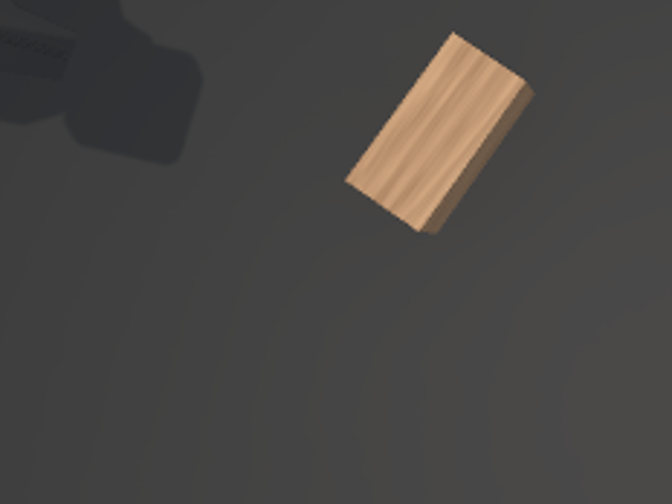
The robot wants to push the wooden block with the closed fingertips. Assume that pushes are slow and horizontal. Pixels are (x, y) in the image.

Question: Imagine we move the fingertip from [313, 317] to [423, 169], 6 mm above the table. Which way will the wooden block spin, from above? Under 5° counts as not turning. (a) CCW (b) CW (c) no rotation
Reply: c
